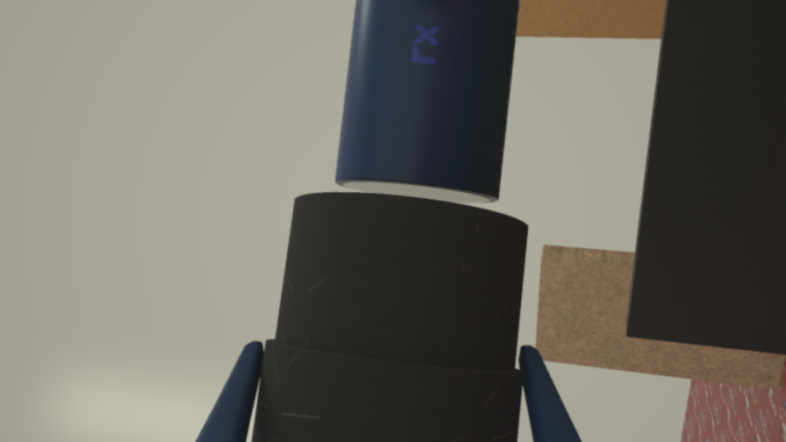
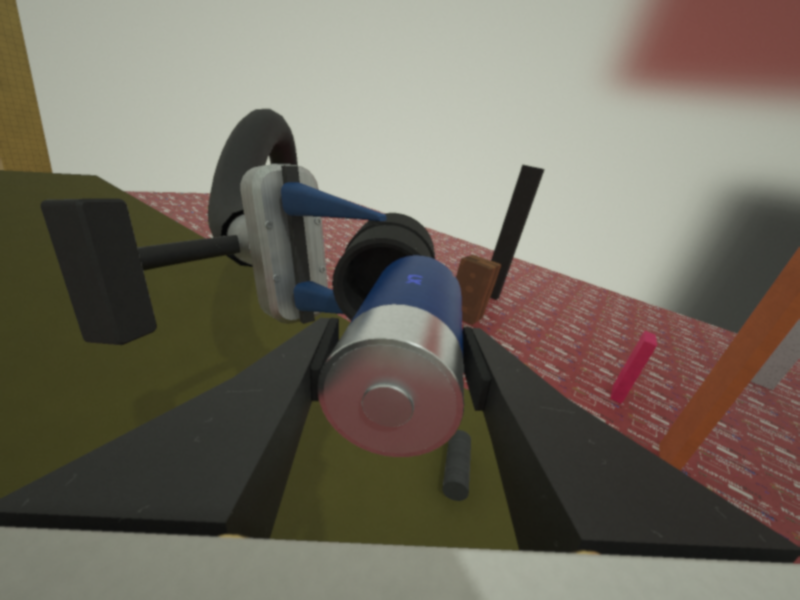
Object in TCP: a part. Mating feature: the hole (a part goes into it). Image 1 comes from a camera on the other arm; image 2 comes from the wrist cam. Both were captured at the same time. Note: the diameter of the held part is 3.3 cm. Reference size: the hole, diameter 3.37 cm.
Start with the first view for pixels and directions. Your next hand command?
Swing the part's rear end 5 degrees further from the camera, pivoting on its tip. Shift the part 1 mm to the left and 14 mm nearer to the camera. Then push it straight in.

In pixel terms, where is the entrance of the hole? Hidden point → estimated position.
(410, 216)

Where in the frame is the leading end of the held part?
(416, 193)

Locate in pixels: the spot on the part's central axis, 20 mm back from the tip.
(427, 95)

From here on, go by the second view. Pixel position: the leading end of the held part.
(417, 296)

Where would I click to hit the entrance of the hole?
(382, 288)

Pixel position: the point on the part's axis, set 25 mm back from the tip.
(409, 326)

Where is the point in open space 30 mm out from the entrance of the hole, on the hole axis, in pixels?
(371, 322)

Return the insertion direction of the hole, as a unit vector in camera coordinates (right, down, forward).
[0.07, -0.40, 0.91]

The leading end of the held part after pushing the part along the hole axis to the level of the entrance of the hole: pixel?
(418, 289)

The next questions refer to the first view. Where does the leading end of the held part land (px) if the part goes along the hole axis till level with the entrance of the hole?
(412, 227)

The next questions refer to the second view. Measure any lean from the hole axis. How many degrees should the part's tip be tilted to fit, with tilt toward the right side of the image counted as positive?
-5°

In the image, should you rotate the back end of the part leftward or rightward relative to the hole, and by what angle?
Rightward, 5°
